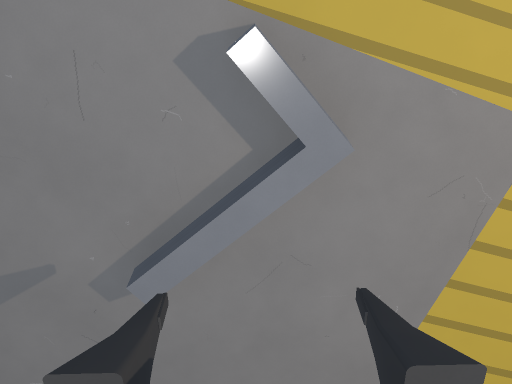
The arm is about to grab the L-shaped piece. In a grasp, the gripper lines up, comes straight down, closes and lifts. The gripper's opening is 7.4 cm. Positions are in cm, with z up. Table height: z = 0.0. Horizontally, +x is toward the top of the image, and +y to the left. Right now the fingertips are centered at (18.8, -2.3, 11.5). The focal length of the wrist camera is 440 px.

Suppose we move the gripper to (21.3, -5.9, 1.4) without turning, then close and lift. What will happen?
It's held firmly, and lifts cleanly.

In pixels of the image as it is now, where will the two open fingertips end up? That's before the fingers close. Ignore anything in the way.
(257, 152) and (385, 148)

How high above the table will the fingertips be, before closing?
1.4 cm

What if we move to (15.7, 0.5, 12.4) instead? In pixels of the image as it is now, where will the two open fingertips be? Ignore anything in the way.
(99, 373) and (282, 369)

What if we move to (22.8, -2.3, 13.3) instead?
(147, 231) and (379, 225)

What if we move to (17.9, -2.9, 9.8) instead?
(190, 288) and (359, 283)

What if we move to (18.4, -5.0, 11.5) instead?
(235, 304) and (422, 299)

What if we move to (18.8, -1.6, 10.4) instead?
(156, 281) and (334, 276)

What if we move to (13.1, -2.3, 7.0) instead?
(191, 329) and (328, 326)

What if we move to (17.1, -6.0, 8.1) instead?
(260, 280) and (414, 276)

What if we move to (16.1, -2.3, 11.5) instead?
(173, 350) and (349, 345)
